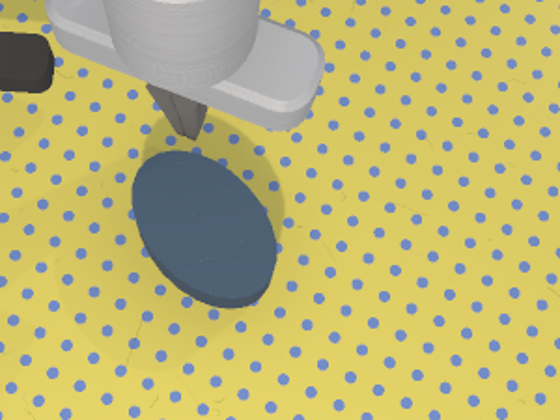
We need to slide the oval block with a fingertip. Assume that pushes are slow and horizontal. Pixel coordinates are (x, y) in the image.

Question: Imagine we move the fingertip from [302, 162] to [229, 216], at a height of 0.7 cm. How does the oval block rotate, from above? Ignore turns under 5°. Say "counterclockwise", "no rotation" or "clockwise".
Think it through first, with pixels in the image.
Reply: In the image, it goes mostly left.
The center of mass is at [203, 230]. Projected to the push's height, it's at [204, 234].
The push's line passes through the center of mass.
Pushing left, through the center of mass, slides it with almost no turn.
Answer: no rotation
